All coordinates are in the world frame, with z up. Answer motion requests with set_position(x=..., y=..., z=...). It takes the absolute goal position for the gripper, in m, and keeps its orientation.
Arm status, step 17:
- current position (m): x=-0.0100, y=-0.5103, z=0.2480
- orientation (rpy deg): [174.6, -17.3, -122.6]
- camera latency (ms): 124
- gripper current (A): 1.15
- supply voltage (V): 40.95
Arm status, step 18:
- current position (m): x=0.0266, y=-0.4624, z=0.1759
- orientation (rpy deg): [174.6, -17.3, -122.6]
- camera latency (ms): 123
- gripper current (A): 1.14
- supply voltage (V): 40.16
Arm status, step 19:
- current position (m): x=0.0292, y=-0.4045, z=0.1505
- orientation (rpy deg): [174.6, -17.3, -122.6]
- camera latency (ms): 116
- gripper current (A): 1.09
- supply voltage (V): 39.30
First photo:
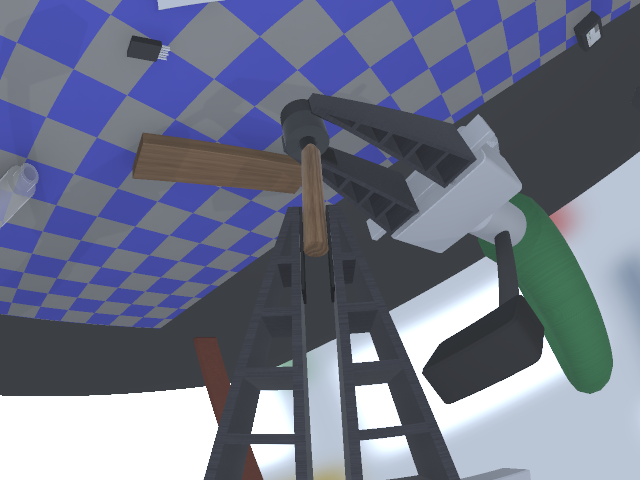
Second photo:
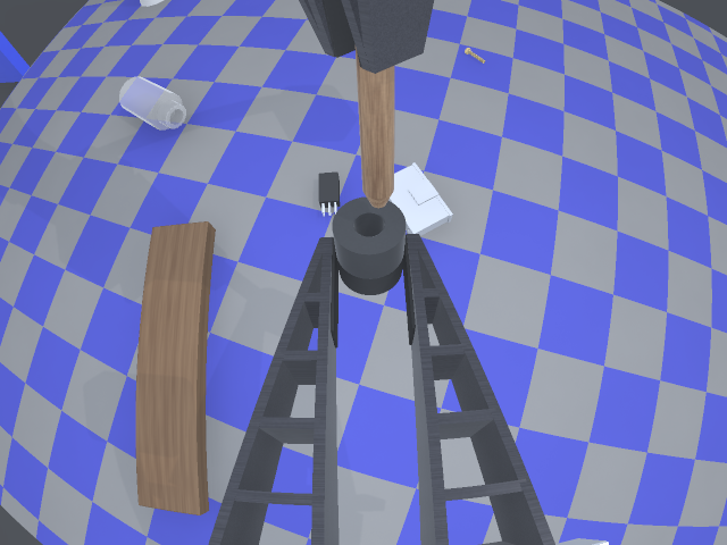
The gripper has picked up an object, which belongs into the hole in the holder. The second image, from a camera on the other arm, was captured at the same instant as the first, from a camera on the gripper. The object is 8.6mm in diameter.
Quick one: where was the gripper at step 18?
x=0.0266, y=-0.4624, z=0.1759
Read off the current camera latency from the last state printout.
116 ms
